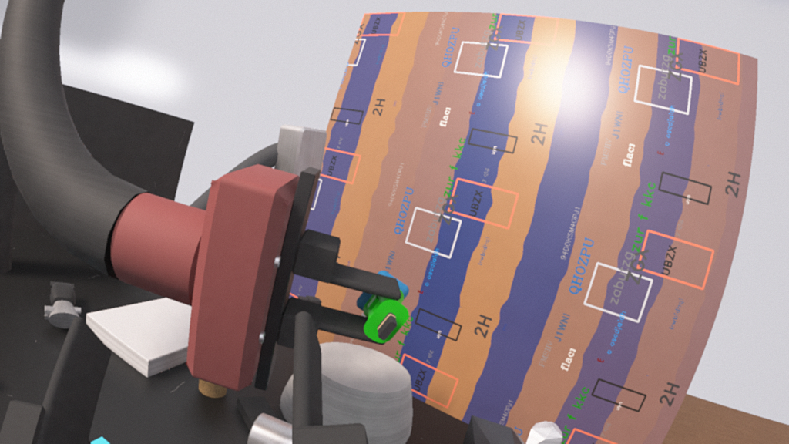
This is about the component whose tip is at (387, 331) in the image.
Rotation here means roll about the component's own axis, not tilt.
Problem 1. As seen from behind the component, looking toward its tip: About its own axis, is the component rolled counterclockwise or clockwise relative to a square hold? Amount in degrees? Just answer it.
20° counterclockwise

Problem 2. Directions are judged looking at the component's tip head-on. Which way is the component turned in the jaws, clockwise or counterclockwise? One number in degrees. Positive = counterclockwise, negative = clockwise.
-20
